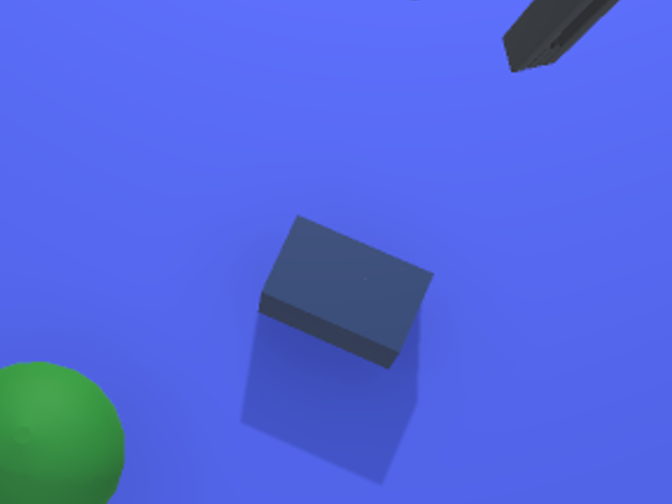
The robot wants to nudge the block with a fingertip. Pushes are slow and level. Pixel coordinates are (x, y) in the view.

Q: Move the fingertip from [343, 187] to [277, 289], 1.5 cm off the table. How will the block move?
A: It slides, and turns counterclockwise by about 50° (seen from above).

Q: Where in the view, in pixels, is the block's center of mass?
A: [343, 293]

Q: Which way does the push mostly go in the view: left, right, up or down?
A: down
